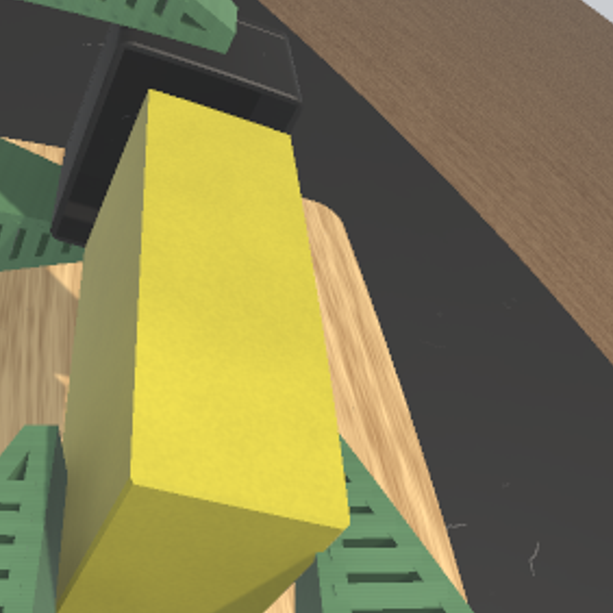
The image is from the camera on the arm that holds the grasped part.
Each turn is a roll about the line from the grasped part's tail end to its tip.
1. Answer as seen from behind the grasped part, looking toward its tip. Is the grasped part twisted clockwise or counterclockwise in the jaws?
clockwise
